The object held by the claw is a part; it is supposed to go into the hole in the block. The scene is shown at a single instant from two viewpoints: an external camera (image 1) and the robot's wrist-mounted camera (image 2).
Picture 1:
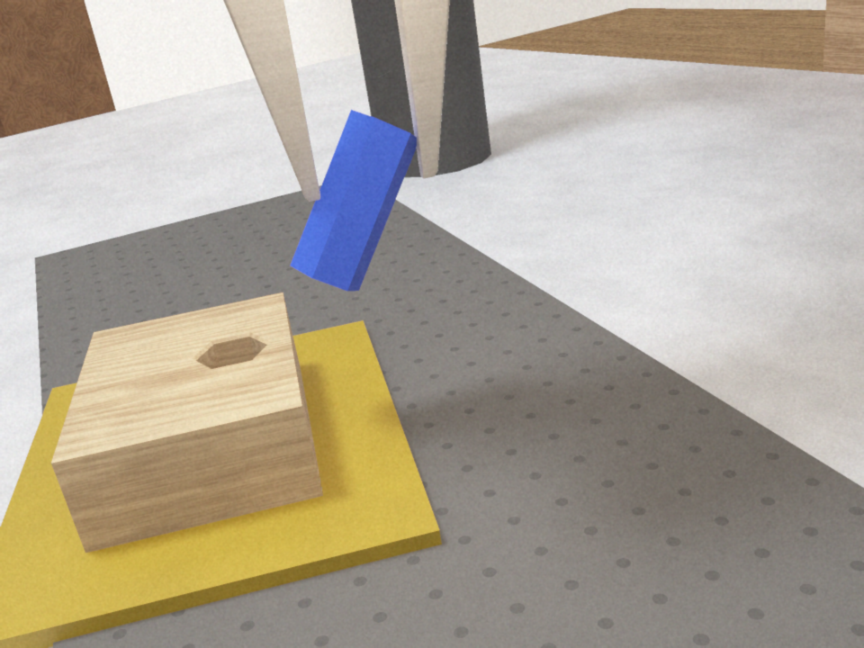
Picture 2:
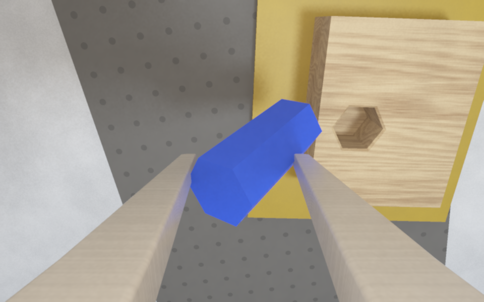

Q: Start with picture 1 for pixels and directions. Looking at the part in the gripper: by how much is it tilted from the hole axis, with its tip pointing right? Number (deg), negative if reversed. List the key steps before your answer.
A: Tip at (325, 278)
50 mm back along its center line: (383, 129)
If it were straight, that would be at (292, 122)
The difference has a component of 90.8 px right
At about 3.29 px/mm, that's 90.8 / 3.29 = 27.6 mm
Its rear end leans asin(27.6 / 50) = 34° that way, so its tip points left
=> -34
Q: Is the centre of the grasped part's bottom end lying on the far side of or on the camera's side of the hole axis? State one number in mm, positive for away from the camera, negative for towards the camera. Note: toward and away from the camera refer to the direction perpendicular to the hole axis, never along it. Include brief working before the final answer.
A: Picture 1: tip at (325, 278), hole at (231, 350)
Picture 2: tip at (294, 125), hole at (358, 129)
Let g be the gap along the axis, d the offset away from picture 1's camera, and s the offset to the right in picture 1
s ≈ 34.5 mm
In picture 1 it looks 14.6 mm out along the axis: 0.92 g + 0.4 d - 0.02 s = 14.6
In picture 2 it looks 15.7 mm across the axis (down is positive): 0.76 d + 0.64 s = 15.7
Solving: g = 20.3 mm, d = -8.4 mm
=> -8.4
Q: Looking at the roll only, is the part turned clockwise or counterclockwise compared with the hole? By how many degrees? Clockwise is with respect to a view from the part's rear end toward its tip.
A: 2° counterclockwise
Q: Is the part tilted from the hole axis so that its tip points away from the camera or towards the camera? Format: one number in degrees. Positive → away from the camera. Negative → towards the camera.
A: -10
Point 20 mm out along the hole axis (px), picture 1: (216, 294)
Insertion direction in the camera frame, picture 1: [0.14, 0.90, 0.42]
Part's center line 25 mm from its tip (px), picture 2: (263, 152)
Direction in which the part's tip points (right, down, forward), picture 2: [0.55, -0.44, 0.71]
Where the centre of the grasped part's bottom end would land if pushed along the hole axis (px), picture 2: (287, 111)
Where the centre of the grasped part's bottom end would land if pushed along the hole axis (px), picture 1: (337, 336)
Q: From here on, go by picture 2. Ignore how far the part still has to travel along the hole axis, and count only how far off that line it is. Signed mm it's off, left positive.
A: 34.5 mm
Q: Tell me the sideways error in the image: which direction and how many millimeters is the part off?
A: Left, 34.5 mm
